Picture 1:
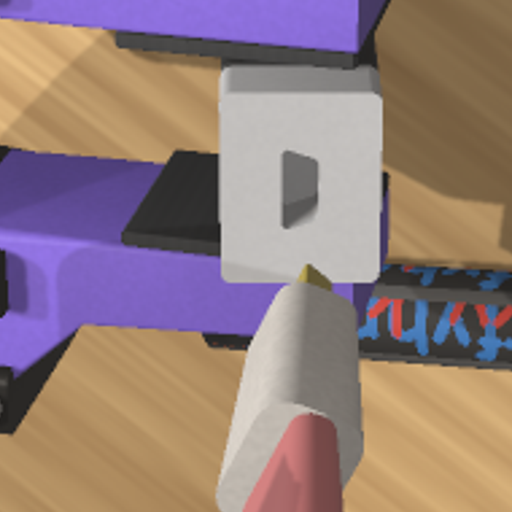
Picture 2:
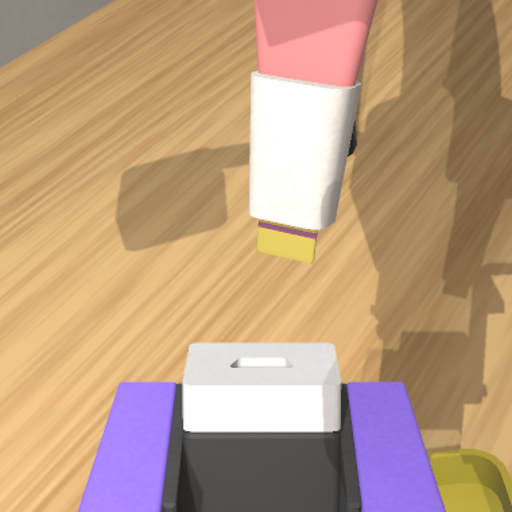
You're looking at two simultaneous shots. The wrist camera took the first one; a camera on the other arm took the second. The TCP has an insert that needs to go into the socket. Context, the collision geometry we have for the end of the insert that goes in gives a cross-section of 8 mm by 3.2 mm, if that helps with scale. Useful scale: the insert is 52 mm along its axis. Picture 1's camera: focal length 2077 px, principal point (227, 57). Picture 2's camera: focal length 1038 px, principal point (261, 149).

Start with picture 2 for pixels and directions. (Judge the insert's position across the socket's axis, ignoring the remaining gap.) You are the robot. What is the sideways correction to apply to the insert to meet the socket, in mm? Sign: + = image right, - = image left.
-3 mm
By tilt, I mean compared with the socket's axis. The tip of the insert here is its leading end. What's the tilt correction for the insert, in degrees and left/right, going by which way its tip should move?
5° right
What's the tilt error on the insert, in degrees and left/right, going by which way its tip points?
5° left
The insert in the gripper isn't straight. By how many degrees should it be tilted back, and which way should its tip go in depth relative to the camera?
4°, tip toward the camera
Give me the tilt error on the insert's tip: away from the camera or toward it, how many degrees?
Away from the camera, 4°
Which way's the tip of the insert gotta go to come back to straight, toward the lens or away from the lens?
Toward
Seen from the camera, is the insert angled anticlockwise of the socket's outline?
No
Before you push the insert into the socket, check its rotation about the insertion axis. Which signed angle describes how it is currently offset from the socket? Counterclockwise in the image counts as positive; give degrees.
-23°
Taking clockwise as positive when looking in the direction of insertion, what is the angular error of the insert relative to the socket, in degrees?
23°
